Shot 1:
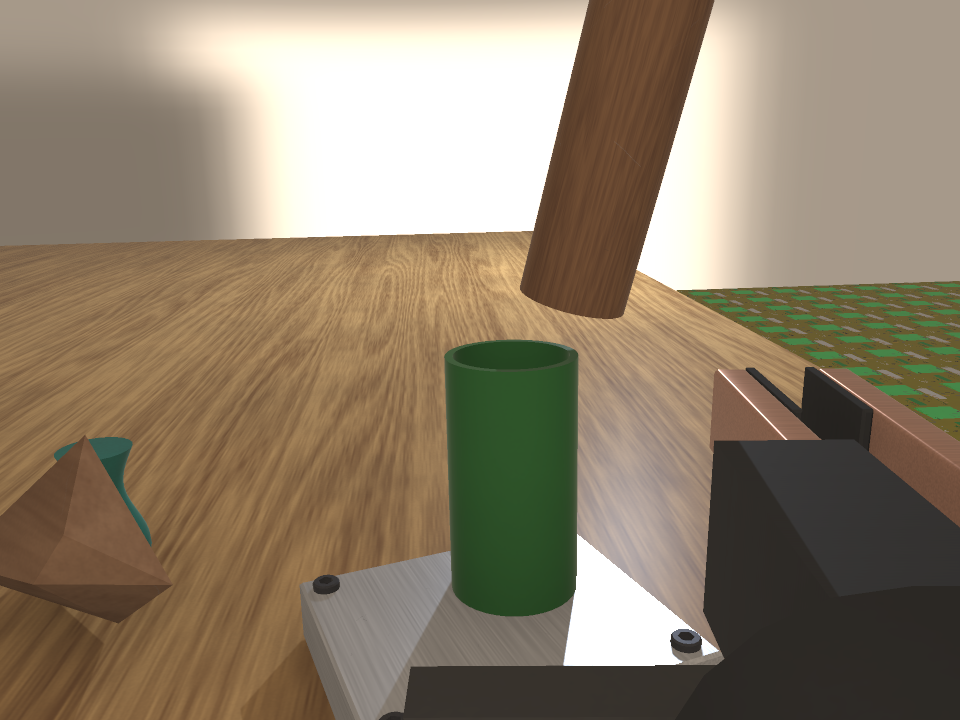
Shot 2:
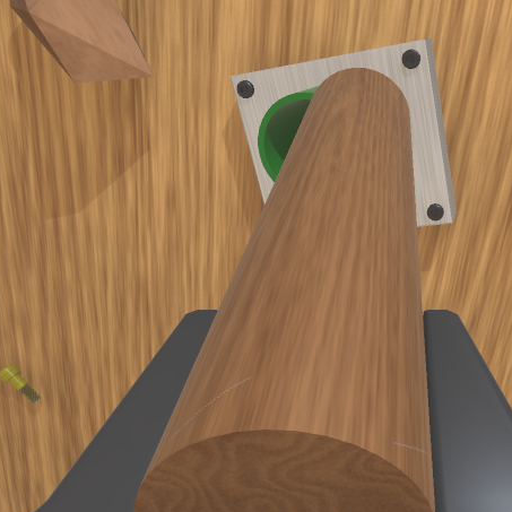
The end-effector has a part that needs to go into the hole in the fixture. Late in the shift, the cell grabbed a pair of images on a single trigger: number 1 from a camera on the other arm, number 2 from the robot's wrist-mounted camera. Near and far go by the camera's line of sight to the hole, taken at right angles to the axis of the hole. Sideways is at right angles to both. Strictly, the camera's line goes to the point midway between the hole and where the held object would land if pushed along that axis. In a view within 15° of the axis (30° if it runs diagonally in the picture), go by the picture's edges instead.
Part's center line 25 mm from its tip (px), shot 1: (599, 196)
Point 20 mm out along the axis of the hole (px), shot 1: (510, 265)
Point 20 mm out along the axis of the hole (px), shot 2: (280, 164)
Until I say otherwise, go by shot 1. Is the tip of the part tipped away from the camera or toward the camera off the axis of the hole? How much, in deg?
5° away
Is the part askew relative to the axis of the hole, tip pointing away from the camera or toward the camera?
Away
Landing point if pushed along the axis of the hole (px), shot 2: (369, 114)
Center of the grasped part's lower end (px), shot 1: (571, 299)
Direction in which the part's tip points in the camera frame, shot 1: [-0.21, 0.92, 0.33]
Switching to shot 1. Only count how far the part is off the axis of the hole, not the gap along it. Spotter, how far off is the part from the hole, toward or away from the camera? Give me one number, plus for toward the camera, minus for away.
-14.6 mm
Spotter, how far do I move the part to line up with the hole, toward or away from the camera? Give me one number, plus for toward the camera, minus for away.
+14.6 mm
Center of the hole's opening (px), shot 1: (511, 354)
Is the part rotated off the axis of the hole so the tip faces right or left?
Left
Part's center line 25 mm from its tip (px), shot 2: (353, 155)
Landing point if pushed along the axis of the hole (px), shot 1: (571, 339)
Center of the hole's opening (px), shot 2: (308, 148)
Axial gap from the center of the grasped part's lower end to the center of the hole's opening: 9.8 mm
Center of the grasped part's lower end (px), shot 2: (359, 119)
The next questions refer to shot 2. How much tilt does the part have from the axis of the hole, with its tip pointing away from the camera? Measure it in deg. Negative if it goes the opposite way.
6
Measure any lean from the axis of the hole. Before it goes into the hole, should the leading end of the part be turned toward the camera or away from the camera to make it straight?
toward
